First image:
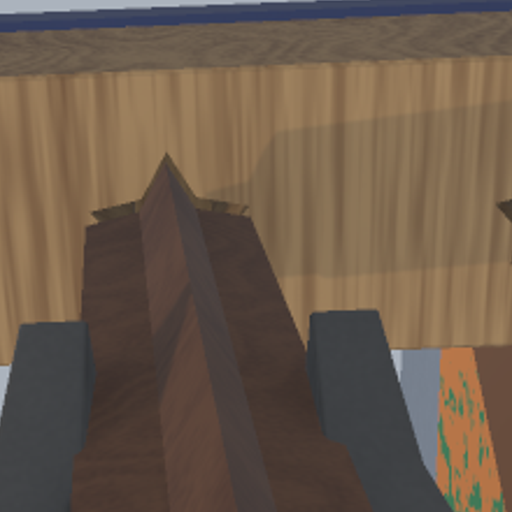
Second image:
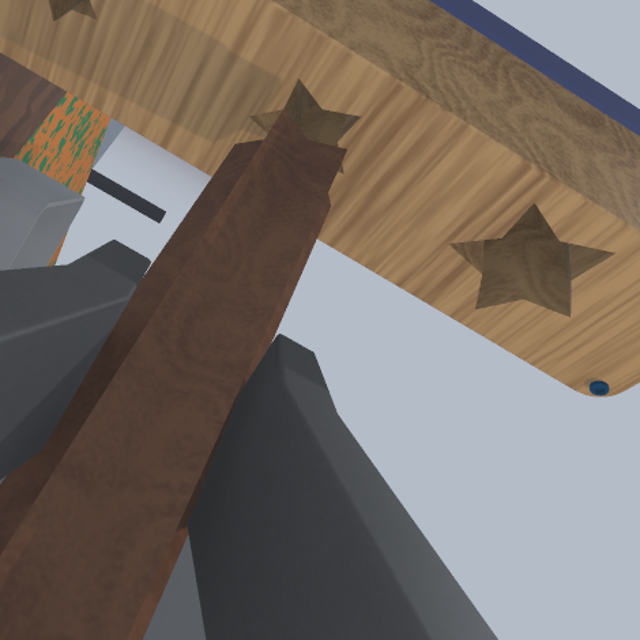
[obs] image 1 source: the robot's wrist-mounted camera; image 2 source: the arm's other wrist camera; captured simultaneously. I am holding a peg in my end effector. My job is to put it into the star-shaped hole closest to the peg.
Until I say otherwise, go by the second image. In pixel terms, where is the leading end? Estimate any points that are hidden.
(293, 160)
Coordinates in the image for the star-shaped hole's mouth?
(305, 132)
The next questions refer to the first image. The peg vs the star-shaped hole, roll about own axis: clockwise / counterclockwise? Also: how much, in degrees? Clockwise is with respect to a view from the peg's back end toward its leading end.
0°
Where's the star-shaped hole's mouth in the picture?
(170, 234)
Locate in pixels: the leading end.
(169, 245)
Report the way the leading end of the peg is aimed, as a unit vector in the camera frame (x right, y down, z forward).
[-0.07, -0.43, 0.90]
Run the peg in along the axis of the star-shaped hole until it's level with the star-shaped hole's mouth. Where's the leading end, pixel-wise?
(169, 226)
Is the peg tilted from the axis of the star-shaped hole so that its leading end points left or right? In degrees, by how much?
3° left
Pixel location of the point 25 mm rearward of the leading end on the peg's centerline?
(179, 304)
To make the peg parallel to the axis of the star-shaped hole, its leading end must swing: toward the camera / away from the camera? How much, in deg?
1° toward
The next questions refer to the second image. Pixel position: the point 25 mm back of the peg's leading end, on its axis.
(251, 236)
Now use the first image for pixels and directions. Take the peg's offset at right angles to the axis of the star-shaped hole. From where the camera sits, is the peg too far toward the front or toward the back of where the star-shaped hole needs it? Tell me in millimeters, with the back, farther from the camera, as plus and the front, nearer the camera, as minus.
-1.1 mm
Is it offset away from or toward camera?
Toward
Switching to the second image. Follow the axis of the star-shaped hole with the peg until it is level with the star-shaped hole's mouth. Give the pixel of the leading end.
(303, 137)
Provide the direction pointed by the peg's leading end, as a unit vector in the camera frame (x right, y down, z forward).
[0.33, -0.60, 0.73]
